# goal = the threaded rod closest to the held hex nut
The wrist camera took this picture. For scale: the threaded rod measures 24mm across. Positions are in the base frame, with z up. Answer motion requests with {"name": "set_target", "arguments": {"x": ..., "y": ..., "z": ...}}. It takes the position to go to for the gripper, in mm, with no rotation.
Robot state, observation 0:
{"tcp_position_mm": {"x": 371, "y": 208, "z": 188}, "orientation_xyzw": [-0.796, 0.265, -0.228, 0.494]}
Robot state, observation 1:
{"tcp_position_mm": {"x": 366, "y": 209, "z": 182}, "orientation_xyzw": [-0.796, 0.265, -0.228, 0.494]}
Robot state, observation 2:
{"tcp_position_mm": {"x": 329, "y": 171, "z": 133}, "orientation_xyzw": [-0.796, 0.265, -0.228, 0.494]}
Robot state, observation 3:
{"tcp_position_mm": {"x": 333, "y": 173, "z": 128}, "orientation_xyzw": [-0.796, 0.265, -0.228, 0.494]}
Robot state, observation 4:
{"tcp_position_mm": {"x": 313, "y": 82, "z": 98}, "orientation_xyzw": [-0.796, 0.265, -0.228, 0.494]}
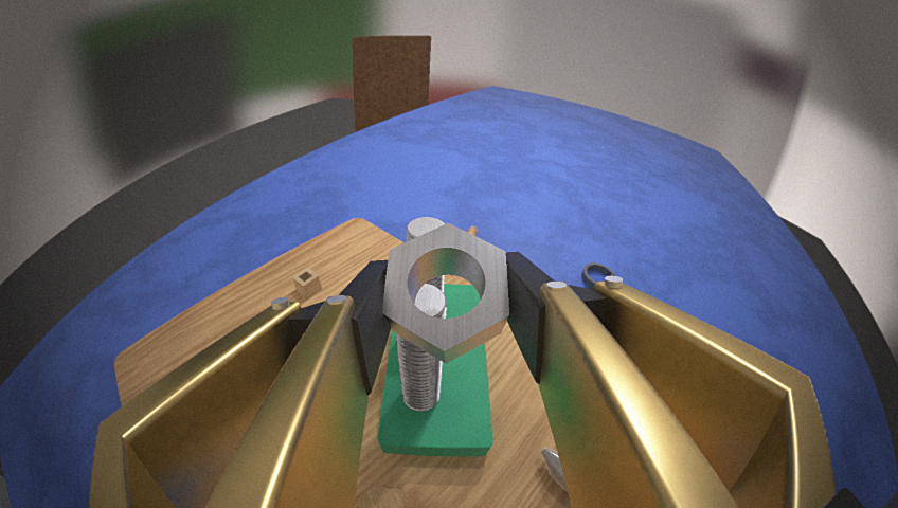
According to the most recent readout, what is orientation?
[-0.796, 0.265, -0.228, 0.494]
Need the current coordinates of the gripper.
{"x": 313, "y": 82, "z": 98}
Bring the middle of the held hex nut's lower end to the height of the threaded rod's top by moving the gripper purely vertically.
{"name": "set_target", "arguments": {"x": 313, "y": 82, "z": 84}}
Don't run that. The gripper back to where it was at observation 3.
{"name": "set_target", "arguments": {"x": 333, "y": 173, "z": 128}}
